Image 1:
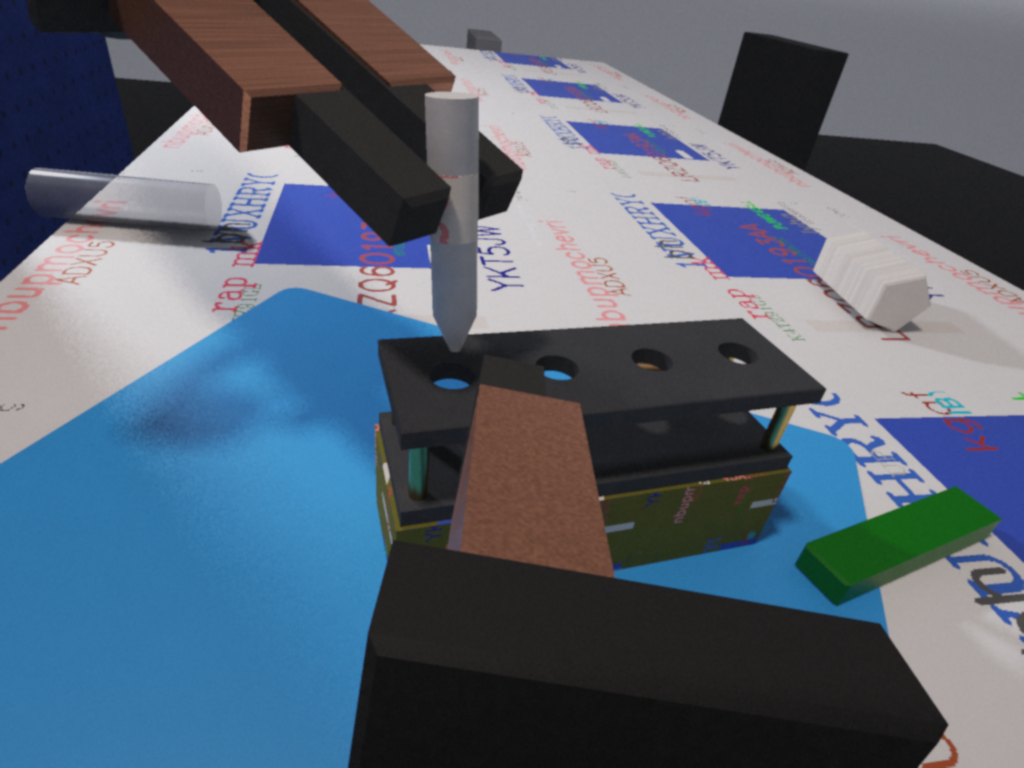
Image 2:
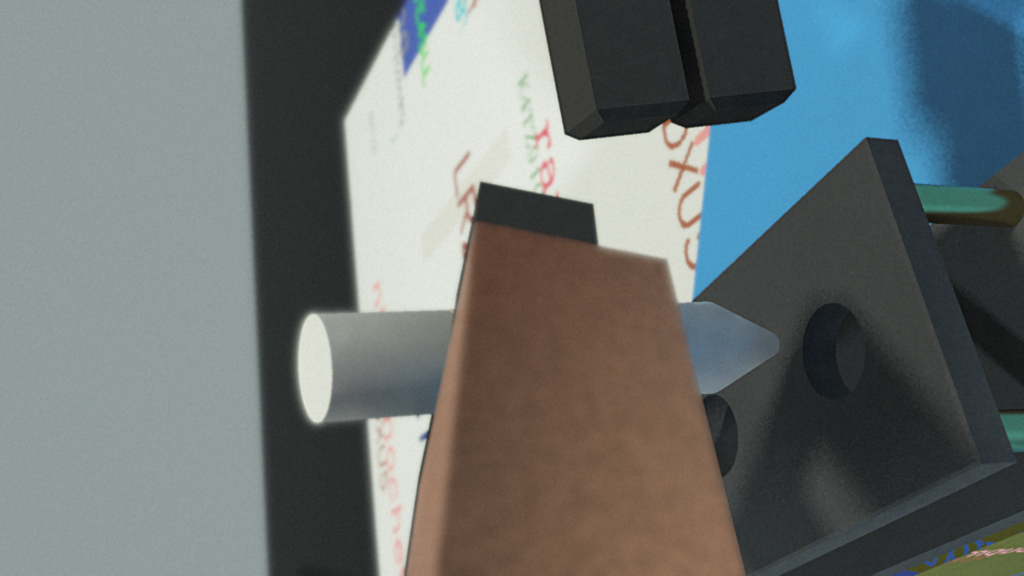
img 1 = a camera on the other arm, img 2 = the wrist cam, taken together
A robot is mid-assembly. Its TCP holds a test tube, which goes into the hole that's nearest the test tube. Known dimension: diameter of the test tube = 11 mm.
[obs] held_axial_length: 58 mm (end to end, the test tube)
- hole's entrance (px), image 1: (452, 375)
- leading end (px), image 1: (455, 349)
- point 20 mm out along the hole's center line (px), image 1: (456, 307)
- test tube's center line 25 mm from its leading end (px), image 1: (454, 254)
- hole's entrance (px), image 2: (832, 351)
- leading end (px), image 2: (772, 344)
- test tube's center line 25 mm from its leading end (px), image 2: (599, 353)
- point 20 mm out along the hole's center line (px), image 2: (695, 351)
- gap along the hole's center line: 8.7 mm
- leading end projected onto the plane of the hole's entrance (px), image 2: (829, 344)
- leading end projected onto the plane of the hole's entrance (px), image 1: (453, 377)

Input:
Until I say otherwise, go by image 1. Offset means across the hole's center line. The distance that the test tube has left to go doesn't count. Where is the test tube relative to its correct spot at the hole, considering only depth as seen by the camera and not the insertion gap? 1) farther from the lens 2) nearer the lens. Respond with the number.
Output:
2

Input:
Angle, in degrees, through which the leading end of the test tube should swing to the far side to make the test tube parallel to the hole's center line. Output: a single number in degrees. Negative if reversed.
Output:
3

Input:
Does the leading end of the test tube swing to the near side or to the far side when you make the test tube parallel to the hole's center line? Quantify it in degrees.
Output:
3° to the far side

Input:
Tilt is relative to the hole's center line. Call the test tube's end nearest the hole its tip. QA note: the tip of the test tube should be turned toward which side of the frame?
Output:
Left

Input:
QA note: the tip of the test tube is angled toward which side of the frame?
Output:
Right
